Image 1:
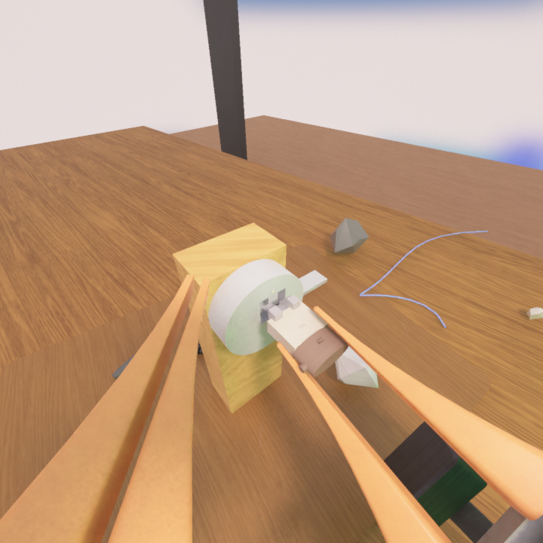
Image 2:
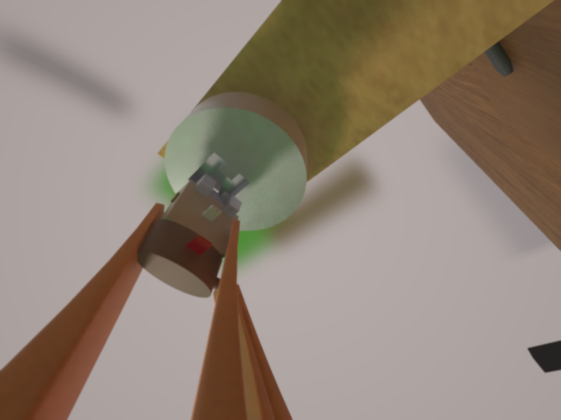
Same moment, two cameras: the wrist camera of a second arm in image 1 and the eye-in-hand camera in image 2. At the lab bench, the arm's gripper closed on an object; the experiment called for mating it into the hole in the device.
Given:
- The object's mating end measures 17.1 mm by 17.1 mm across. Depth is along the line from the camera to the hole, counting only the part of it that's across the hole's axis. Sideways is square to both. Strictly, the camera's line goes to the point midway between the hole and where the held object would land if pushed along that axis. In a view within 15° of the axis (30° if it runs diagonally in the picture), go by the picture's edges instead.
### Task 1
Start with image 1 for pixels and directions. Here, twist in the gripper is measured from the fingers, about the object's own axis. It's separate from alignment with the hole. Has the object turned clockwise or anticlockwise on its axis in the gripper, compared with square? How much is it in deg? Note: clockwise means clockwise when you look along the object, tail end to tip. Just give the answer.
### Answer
Clockwise, 29 degrees
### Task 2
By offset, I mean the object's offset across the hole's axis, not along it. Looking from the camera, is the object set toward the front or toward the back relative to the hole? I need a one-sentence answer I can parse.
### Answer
It is set toward the front.
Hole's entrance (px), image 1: (273, 306)
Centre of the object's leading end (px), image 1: (276, 308)
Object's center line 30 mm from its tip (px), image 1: (316, 345)
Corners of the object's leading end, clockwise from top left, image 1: (269, 307), (283, 298), (282, 310), (269, 318)
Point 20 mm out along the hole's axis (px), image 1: (297, 328)
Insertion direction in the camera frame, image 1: [-0.63, -0.51, 0.58]
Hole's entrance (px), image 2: (218, 181)
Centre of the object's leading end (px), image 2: (213, 194)
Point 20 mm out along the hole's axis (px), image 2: (203, 212)
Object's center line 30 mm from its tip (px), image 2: (186, 250)
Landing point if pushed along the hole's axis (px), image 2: (217, 187)
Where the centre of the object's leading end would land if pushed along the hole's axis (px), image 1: (270, 303)
